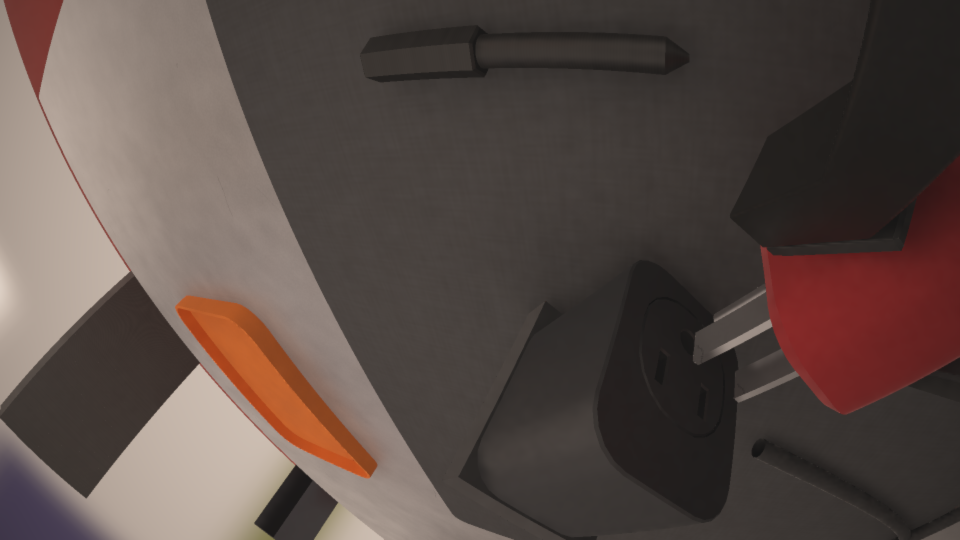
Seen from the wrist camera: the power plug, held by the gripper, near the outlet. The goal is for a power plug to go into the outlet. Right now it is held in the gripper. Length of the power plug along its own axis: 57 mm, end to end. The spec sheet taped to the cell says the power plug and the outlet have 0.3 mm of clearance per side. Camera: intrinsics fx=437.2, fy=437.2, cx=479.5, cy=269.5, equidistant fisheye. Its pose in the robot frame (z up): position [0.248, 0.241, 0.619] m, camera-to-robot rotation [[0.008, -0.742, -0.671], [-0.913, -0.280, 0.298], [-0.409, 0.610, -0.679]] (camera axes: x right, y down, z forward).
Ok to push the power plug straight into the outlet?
Yes. It's lined up and straight, so guide it straight in.

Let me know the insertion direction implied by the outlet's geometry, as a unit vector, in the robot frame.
[-0.86, 0.51, 0.00]

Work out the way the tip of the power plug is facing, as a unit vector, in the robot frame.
[-0.86, 0.51, 0.00]

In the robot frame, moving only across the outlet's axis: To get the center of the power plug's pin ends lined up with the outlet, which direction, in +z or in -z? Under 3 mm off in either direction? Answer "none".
none

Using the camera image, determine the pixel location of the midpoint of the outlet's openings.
[687, 364]

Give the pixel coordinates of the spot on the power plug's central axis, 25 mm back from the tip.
[833, 281]

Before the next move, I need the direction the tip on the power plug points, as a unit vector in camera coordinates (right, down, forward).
[-0.47, 0.50, 0.73]

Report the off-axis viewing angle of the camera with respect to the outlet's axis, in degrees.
59

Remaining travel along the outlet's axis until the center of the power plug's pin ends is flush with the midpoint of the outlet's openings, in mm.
7.5 mm

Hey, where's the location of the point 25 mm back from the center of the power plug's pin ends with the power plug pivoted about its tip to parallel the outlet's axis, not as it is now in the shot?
[833, 281]

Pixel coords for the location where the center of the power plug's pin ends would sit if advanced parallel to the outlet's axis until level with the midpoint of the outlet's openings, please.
[687, 363]
